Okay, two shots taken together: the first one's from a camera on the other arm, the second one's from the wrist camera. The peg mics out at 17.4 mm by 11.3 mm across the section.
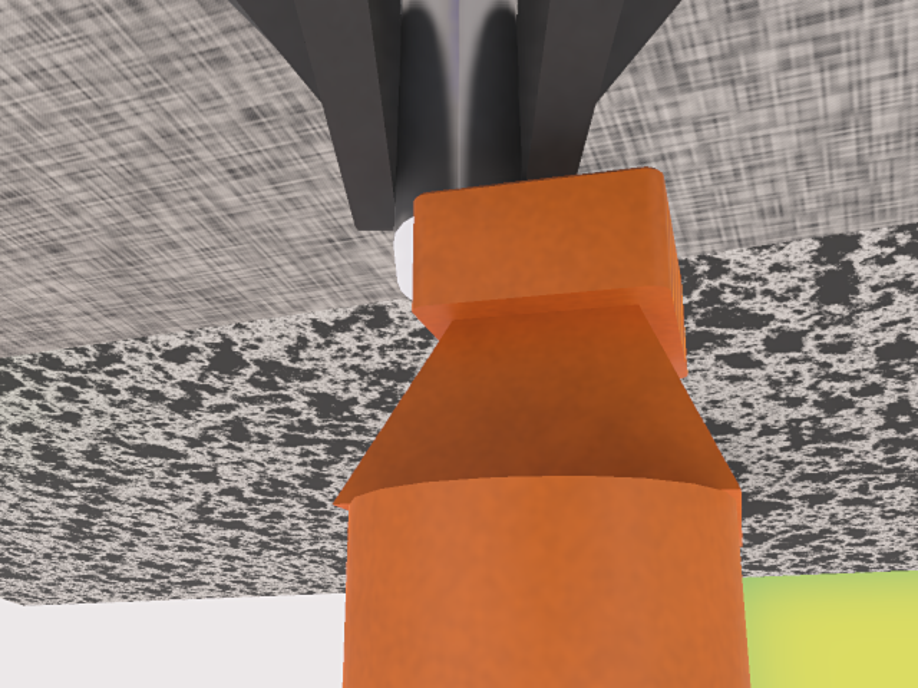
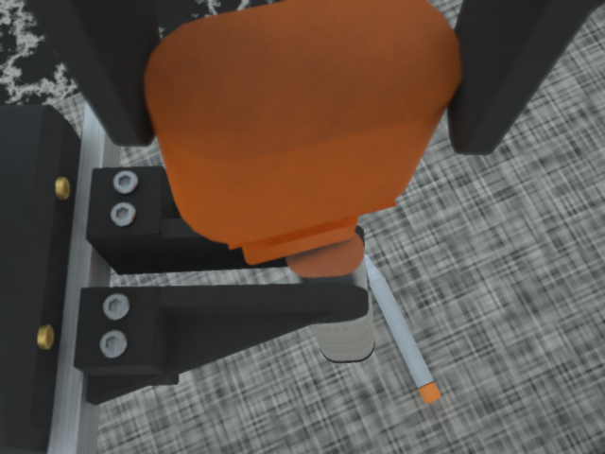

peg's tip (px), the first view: [459, 263]
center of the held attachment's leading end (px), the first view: [560, 243]
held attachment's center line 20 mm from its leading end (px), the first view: [567, 487]
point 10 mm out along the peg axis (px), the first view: [459, 364]
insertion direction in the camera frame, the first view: [0.00, -0.89, 0.46]
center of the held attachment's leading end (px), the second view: [289, 214]
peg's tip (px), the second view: [324, 251]
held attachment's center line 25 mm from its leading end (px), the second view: [295, 163]
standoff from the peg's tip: 2.5 mm
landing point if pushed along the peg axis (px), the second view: [291, 219]
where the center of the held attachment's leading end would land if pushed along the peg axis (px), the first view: [559, 217]
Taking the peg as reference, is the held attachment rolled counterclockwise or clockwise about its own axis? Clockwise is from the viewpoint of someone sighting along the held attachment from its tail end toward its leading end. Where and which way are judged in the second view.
counterclockwise
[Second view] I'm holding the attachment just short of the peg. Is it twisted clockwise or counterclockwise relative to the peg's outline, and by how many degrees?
Counterclockwise, 15 degrees.
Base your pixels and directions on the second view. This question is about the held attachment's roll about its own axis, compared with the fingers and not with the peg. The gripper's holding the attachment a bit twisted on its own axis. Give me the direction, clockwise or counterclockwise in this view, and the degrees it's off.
Counterclockwise, 18°
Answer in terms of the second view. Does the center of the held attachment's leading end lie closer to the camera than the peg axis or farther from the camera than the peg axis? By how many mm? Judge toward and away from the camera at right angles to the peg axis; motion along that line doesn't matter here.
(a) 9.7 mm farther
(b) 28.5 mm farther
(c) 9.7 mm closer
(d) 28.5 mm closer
a
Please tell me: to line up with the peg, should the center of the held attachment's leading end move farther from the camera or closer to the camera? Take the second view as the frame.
closer
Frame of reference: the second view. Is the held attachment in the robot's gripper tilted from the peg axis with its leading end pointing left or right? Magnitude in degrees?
10° left
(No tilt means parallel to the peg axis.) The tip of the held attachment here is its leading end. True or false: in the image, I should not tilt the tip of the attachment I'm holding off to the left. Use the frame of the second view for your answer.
True
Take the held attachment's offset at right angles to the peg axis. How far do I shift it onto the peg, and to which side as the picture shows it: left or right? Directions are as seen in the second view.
5.0 mm to the right
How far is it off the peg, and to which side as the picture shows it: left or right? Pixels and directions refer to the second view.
5.0 mm to the left
